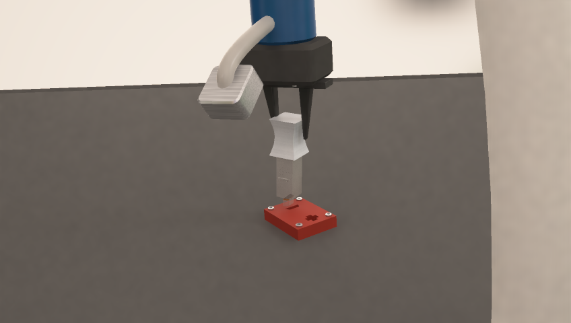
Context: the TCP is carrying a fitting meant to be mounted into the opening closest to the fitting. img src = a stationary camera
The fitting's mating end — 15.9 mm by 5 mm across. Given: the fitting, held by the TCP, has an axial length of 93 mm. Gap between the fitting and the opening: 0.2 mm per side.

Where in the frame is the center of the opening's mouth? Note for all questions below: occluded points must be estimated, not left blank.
[293, 207]
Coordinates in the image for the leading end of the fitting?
[288, 204]
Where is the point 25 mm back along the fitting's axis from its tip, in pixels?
[289, 181]
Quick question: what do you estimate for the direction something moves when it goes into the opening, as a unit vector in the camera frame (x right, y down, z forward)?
[0.07, 0.94, 0.33]
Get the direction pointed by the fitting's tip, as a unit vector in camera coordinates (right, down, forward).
[-0.01, 0.94, 0.34]
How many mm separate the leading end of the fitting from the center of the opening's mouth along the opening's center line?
3 mm
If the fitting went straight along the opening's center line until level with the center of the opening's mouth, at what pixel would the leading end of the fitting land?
[289, 207]
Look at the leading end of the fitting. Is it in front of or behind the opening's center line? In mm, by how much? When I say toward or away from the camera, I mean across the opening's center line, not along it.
Hard to tell from this view: somewhere between 7 mm in front and 4 mm behind. A closer look or another angle would help.
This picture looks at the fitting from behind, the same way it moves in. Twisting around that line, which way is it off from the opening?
Counterclockwise.
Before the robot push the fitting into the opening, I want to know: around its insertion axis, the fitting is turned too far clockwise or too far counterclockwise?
Too far counterclockwise
